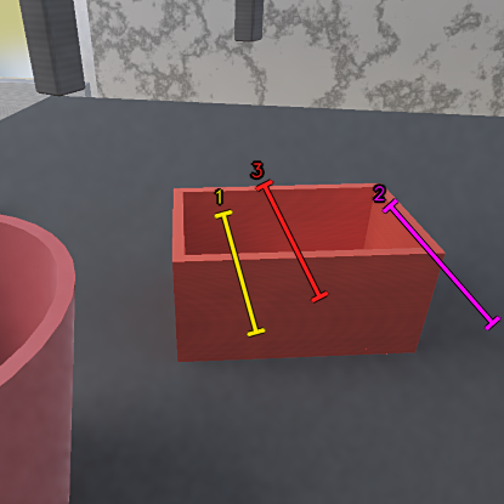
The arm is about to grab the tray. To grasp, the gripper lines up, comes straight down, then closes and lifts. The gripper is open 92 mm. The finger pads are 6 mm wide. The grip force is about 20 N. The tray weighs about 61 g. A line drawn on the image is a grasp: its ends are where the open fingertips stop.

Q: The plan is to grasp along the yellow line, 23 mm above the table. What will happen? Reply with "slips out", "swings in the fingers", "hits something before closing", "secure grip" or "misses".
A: secure grip
